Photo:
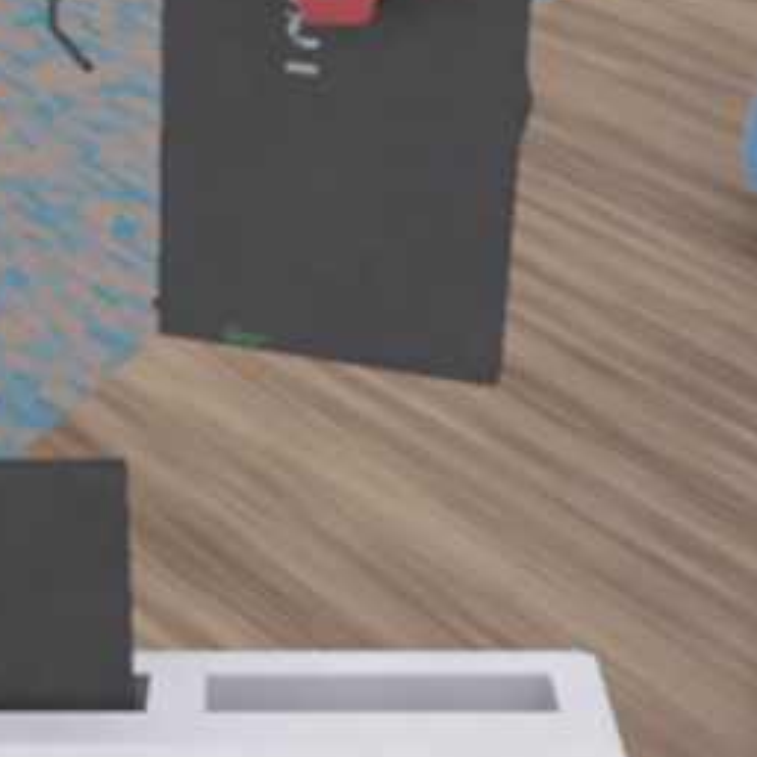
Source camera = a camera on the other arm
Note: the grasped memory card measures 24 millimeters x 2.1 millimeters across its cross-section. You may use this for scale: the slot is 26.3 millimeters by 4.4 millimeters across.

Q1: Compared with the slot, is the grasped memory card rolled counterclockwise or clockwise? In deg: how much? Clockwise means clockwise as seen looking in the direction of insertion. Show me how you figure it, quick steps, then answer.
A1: Across its leading end, its midline runs from [162, 330] to [499, 382]
Matched to the slot, that would run from [152, 349] to [499, 361]
So it's rolled about 16° clockwise
So: clockwise, 16°
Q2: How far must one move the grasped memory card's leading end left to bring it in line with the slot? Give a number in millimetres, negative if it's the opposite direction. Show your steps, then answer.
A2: Leading end at [326, 355], slot at [379, 692]
Gap along the axis ≈ 28.0 mm
Pushed straight in, it lands at [323, 695]
Its miss has a component of 56.4 px left
Scale that way ≈ 13.42 px/mm
Offset = 56.4 / 13.42 = 4.2 mm
So: -4.2
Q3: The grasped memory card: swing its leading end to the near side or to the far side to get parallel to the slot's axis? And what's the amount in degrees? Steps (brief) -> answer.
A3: If it were straight, the grasped memory card would be seen about 63° from end-on
It's seen about 64° from end-on
Its back end leans 64 - 63 = 1° to the far side, so its leading end points to the near side
So: far side, 1°
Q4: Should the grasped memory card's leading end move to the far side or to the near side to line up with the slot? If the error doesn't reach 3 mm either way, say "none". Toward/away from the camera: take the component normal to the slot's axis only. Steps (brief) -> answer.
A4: Leading end at [326, 355], slot at [379, 692]
Gap along the axis ≈ 28.0 mm
Pushed straight in, it lands at [323, 695]
Its miss has a component of 4.8 px to the near side
Scale that way ≈ 9.08 px/mm
Offset = 4.8 / 9.08 = 0.5 mm
So: none
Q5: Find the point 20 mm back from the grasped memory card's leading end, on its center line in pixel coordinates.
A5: [338, 76]
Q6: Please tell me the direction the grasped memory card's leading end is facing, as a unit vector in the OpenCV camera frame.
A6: [-0.04, 0.96, 0.27]
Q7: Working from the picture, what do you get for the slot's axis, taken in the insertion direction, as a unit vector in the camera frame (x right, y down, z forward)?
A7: [0.00, 0.96, 0.29]
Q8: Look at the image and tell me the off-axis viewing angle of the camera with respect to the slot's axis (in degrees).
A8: 51°
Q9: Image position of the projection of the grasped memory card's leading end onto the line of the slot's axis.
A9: [386, 353]
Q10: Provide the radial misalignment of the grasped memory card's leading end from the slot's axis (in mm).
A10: 4.2 mm
